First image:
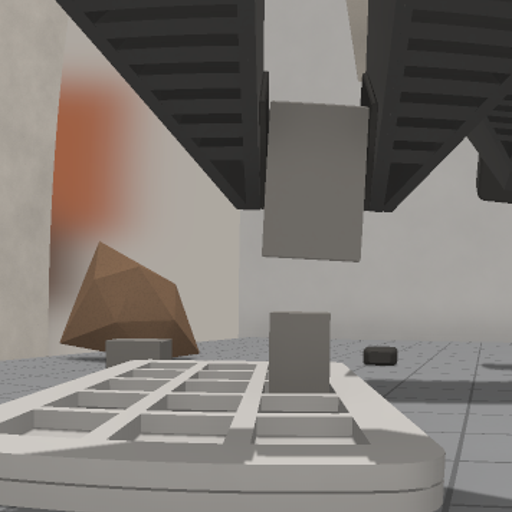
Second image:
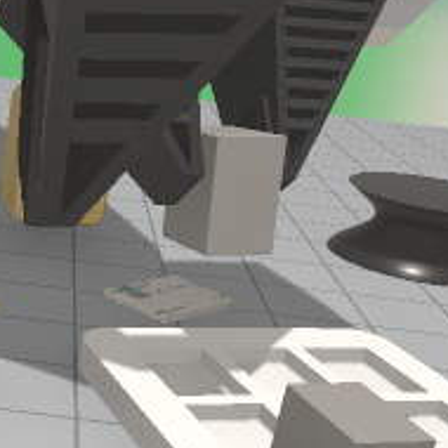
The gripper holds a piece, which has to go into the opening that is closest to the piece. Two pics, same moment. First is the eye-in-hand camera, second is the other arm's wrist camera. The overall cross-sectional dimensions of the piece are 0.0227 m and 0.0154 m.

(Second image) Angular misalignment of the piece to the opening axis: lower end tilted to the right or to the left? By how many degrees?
right, 5.7 deg
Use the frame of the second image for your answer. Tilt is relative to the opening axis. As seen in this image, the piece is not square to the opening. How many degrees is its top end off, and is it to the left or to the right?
5.7 degrees, to the left
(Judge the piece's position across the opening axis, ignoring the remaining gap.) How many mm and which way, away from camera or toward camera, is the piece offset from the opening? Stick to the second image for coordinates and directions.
0.8 mm away from the camera.
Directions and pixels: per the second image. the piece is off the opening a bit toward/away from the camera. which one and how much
away, 0.8 mm
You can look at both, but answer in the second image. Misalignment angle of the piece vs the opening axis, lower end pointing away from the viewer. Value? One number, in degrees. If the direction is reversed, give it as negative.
-5.2
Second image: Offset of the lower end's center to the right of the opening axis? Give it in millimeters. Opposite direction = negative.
-0.3
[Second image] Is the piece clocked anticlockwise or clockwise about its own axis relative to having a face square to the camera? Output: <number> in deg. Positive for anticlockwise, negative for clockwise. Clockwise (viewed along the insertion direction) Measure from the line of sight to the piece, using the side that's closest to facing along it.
27.1
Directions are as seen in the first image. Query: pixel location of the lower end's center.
(308, 256)
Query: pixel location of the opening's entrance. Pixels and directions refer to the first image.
(307, 429)
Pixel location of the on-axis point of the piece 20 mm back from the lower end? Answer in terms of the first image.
(315, 142)
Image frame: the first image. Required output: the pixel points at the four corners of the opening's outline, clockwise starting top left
(256, 416), (352, 416), (370, 444), (250, 444)
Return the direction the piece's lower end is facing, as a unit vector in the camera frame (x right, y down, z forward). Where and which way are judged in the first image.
[-0.06, 0.99, 0.13]
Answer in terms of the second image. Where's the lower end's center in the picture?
(215, 245)
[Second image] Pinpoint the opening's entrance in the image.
(190, 370)
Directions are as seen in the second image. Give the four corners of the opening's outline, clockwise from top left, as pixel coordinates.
(131, 348), (202, 348), (252, 394), (175, 395)
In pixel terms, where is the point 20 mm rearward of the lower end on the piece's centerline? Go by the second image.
(224, 153)
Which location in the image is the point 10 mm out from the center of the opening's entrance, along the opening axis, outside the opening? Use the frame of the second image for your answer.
(198, 331)
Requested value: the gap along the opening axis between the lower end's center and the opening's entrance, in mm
30.4 mm
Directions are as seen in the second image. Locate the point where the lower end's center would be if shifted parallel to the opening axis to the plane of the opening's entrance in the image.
(188, 369)
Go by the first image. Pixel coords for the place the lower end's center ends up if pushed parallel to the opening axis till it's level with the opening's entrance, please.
(307, 430)
